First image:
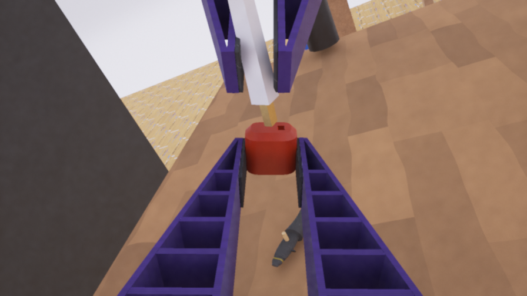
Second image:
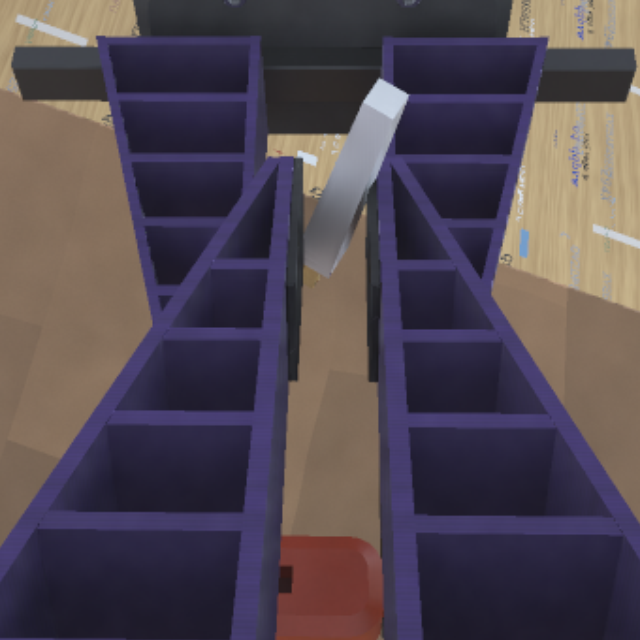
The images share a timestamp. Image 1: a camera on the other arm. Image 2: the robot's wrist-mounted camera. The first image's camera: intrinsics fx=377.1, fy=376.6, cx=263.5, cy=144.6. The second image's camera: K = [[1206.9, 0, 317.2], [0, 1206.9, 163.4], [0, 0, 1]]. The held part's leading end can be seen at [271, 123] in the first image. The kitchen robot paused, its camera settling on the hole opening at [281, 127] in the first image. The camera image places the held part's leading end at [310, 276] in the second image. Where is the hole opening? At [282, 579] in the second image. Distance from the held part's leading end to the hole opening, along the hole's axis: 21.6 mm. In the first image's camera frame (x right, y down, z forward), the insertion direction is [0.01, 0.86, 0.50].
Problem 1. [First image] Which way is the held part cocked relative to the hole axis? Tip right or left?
right
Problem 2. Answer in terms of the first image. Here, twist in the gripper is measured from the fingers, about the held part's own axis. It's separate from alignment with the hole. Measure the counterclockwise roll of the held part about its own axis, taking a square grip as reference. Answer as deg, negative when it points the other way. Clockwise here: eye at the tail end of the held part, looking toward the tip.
-28.3
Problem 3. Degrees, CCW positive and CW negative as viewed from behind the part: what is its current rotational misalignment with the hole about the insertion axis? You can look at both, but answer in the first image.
-28.3°
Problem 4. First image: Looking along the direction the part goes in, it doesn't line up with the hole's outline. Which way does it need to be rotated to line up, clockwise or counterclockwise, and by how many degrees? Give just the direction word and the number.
counterclockwise 28.3
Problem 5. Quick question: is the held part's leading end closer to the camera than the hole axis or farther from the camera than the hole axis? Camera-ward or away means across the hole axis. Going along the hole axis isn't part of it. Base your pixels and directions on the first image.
closer
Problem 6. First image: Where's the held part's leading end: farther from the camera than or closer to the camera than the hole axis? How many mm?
closer, 38.9 mm
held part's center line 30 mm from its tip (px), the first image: [246, 22]
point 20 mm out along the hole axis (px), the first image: [281, 82]
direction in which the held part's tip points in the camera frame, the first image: [0.22, 0.84, 0.49]
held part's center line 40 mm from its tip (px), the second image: [372, 131]
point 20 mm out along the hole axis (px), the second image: [276, 543]
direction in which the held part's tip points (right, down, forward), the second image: [-0.19, 0.52, 0.83]
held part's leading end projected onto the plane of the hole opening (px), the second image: [313, 335]
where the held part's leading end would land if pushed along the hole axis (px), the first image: [271, 182]
